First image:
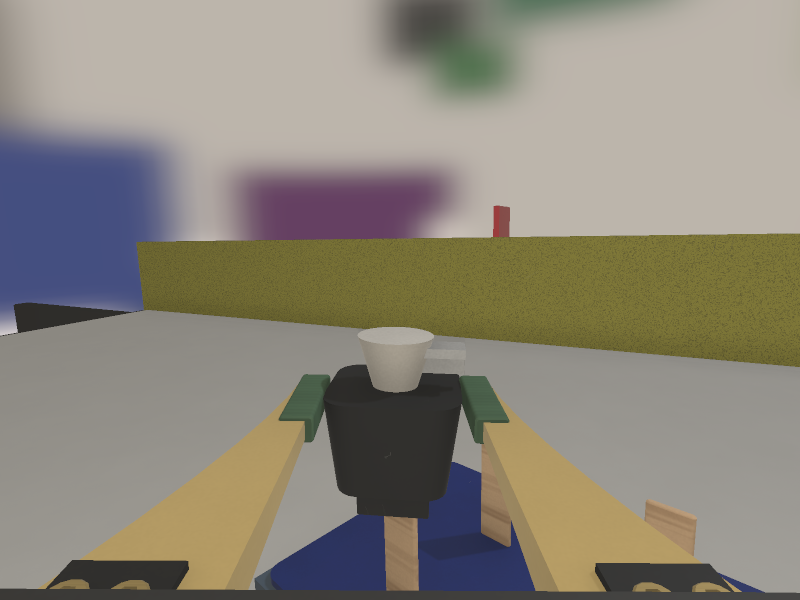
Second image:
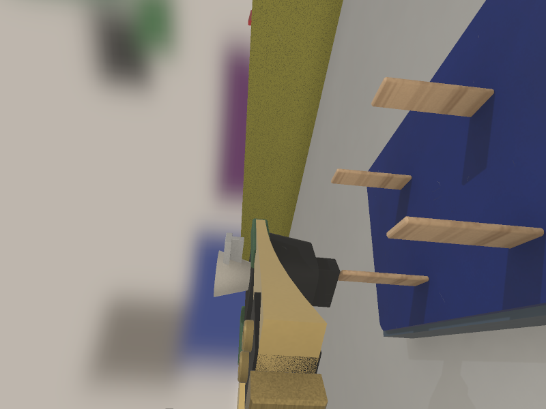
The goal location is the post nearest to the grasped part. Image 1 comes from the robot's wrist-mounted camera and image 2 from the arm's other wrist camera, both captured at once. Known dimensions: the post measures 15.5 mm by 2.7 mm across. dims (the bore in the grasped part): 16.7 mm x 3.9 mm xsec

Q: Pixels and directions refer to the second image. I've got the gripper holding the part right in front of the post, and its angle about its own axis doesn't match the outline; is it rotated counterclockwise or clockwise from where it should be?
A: It's rotated 39.2° counterclockwise from where it should be.
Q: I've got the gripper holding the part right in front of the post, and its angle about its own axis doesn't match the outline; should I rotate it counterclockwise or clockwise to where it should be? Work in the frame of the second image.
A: Rotate it 39.2° clockwise.
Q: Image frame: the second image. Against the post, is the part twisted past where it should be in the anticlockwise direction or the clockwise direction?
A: anticlockwise
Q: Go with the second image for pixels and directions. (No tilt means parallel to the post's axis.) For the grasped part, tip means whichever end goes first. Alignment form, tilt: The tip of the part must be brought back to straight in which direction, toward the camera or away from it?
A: The tip must be brought back 2.9° toward the camera.
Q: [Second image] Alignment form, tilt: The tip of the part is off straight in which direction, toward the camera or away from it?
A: The tip is off straight by 2.9° away from the camera.
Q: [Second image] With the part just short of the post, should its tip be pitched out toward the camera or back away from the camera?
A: Out toward the camera
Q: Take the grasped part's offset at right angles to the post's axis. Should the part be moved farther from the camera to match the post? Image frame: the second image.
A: Yes
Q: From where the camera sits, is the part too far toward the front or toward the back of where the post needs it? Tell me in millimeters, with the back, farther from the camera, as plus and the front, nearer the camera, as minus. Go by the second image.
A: -3 mm
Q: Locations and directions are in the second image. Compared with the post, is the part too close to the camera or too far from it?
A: Too close
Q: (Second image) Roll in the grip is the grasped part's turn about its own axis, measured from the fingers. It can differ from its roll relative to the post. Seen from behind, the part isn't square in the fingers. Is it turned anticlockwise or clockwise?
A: clockwise
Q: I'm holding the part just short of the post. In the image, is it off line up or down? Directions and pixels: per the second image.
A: down
